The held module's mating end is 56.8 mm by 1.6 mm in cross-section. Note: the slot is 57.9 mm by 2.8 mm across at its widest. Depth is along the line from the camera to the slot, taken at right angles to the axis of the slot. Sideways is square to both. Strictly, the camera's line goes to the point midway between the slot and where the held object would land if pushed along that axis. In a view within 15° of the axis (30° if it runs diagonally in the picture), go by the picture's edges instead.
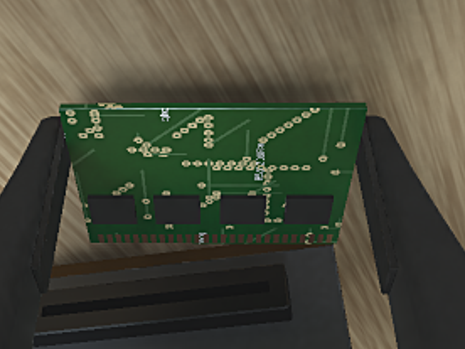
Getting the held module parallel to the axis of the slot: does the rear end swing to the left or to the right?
left
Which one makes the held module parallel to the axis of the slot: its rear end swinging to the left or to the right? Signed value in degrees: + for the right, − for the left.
-10.0
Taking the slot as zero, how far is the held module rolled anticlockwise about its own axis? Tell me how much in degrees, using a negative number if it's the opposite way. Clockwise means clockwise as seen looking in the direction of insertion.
-1.4
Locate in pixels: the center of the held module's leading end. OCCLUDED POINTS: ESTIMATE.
(213, 240)
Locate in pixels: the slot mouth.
(153, 299)
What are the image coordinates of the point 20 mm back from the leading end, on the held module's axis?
(212, 191)
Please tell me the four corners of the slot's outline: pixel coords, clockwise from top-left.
(42, 306), (268, 280), (269, 291), (41, 317)
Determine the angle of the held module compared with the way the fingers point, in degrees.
90.0
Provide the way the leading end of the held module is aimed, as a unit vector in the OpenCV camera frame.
[0.02, 0.75, 0.66]
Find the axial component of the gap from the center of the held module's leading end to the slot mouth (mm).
17.2
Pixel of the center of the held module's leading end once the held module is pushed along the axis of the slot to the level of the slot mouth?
(226, 275)
